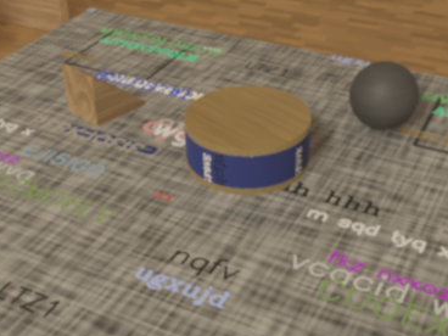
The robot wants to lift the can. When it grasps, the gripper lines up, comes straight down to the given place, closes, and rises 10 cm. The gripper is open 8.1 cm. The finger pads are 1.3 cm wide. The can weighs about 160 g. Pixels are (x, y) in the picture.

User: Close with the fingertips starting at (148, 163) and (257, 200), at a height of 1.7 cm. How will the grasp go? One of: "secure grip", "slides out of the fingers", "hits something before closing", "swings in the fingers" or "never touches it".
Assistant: never touches it
